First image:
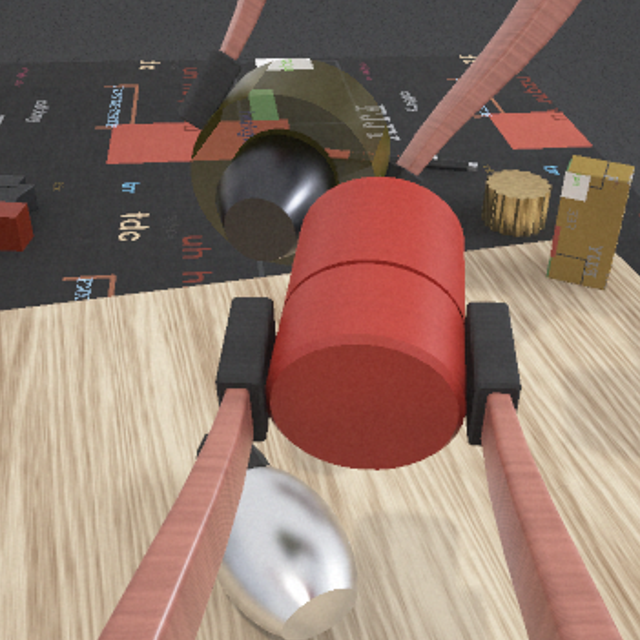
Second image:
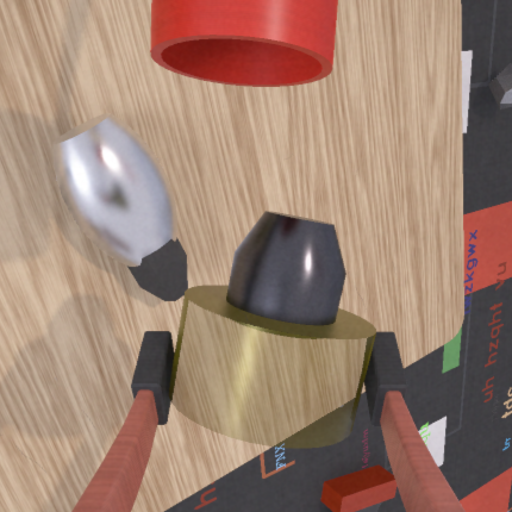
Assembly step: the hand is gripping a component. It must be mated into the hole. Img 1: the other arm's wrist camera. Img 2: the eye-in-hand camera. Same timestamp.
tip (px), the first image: x=259, y=230
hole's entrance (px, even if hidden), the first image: x=381, y=245
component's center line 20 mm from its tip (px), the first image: x=282, y=186
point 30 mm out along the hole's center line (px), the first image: x=391, y=153
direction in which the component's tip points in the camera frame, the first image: [-0.15, 0.55, -0.82]
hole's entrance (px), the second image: x=242, y=64
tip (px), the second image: x=299, y=217
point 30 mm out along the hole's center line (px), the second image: x=232, y=253
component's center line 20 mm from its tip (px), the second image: x=281, y=306
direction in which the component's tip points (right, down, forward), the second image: [0.19, -0.96, -0.22]
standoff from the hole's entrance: 23.1 mm
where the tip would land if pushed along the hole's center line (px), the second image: x=307, y=106
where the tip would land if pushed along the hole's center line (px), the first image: x=238, y=304
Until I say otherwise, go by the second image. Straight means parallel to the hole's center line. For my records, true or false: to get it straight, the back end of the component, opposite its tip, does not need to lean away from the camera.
True
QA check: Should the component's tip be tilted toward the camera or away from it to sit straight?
The tip should be tilted 3° away from the camera.
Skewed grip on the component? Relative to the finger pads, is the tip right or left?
right
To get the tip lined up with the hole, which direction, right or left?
left
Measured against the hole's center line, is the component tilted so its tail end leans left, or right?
left
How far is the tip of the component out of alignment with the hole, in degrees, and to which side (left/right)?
7 degrees, right
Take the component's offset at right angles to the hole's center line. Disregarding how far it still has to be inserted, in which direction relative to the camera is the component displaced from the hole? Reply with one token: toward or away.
away
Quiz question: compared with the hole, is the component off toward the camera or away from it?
Away from it
